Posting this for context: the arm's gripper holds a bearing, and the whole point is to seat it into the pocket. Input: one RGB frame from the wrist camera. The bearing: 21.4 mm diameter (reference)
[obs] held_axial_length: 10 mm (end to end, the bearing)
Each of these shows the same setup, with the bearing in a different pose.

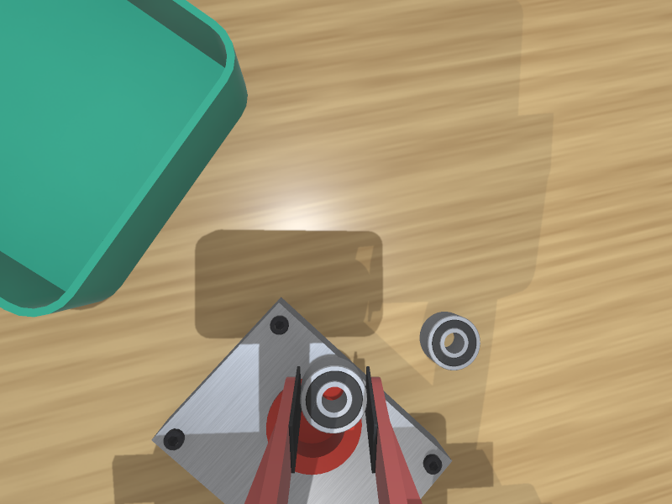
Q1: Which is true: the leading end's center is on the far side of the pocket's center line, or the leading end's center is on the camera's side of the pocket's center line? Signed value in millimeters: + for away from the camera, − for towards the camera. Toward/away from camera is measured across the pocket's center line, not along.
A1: -13.5
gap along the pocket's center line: 4.5 mm

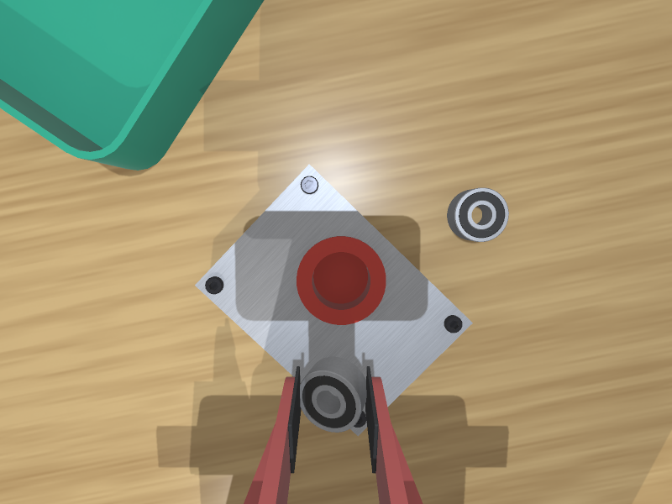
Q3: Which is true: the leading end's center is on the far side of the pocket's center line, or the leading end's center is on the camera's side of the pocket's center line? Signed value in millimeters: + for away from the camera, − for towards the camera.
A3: 33.3
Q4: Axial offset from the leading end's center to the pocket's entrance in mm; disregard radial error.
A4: Unclear from nearly end-on: roughly 7 to 22 mm. A side view would settle it.

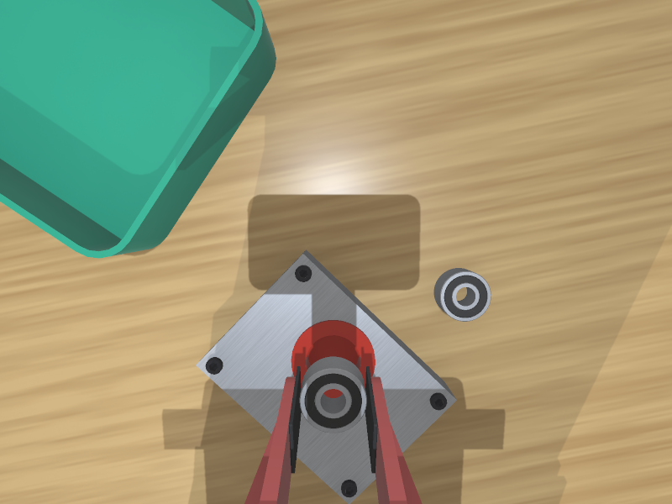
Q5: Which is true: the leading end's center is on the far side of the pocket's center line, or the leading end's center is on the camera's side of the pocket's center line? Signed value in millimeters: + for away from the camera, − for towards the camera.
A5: 0.0
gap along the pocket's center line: 20.9 mm

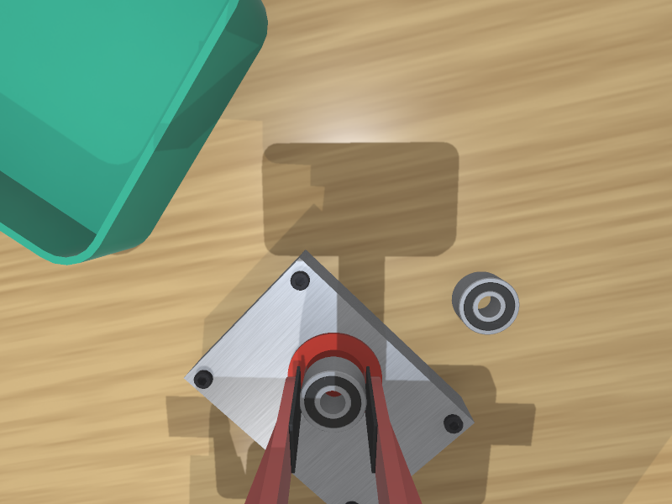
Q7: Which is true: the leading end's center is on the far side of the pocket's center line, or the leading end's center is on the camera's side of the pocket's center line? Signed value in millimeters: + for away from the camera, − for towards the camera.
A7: -0.1
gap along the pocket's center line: 4.7 mm
